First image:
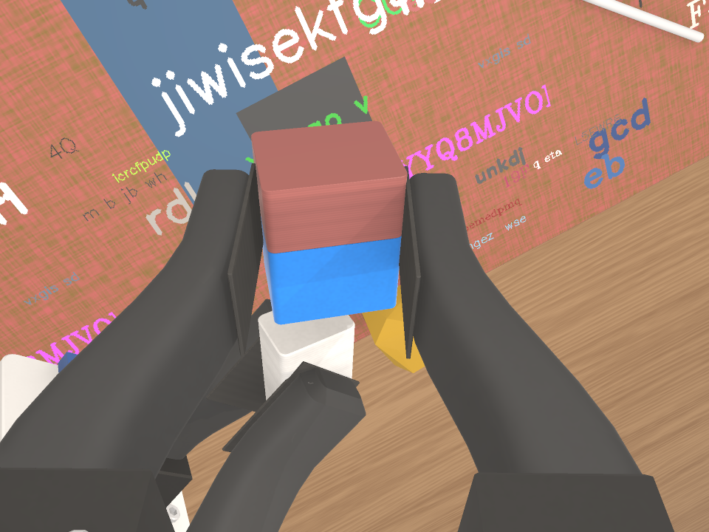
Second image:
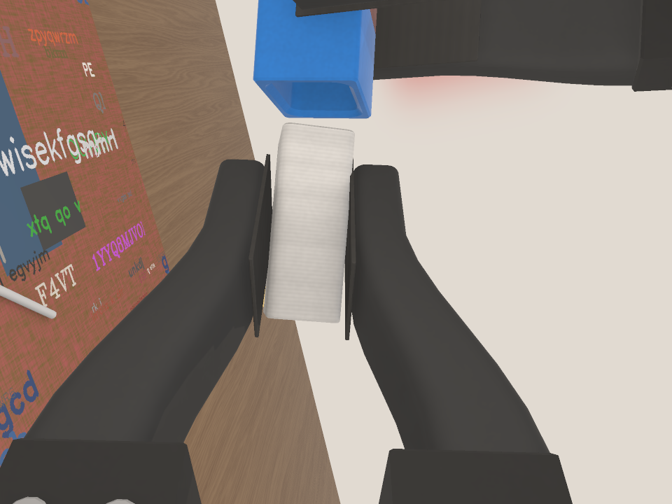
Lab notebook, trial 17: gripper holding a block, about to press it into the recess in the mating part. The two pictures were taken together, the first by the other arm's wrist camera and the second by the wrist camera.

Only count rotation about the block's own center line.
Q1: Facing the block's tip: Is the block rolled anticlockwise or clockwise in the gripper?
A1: Anticlockwise
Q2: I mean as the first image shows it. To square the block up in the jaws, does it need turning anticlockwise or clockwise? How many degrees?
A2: Clockwise, 7.3°
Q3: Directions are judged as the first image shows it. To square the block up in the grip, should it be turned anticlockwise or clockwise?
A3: Clockwise
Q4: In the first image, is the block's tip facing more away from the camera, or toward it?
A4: Toward
